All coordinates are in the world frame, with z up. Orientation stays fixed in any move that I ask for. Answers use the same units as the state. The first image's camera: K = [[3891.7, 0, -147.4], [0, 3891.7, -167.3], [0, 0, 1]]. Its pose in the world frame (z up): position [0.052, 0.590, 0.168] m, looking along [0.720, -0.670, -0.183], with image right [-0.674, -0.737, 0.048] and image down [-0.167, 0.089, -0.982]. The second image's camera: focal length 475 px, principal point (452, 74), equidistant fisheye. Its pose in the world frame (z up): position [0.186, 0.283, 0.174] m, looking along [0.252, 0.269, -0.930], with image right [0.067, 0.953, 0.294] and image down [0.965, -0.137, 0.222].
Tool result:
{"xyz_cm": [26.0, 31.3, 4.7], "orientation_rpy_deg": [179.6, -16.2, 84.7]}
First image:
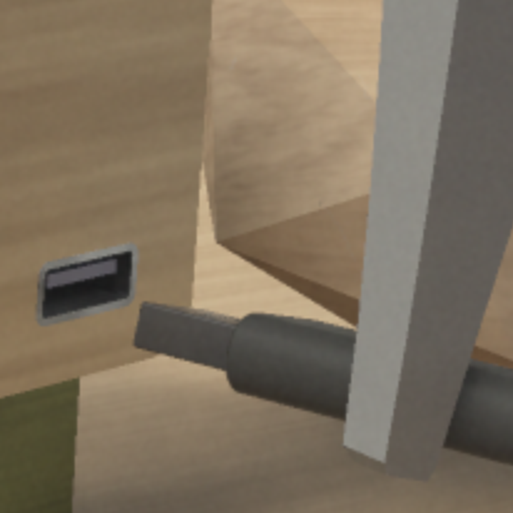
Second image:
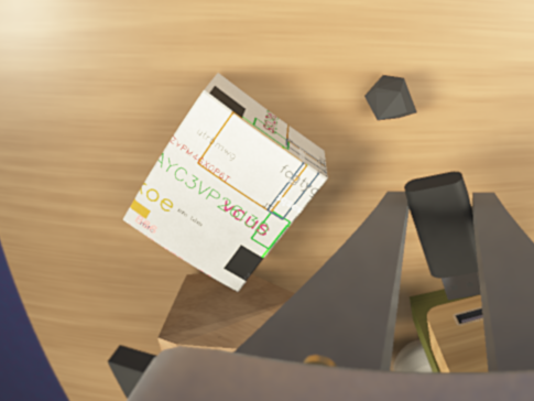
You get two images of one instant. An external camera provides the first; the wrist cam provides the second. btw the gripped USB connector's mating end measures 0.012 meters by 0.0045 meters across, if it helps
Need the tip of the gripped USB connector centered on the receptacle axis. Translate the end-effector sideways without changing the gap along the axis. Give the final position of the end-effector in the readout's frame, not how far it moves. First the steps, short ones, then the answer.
Now at [26.0, 31.3, 4.7]
Move by [0.0, 0.2, 0.2]
x: 26.0 + 0.0 = 26.0
y: 31.3 + 0.2 = 31.5
z: 4.7 + 0.2 = 4.9
So: [26.0, 31.5, 4.9]

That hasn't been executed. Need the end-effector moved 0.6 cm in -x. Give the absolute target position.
[25.4, 31.3, 4.7]
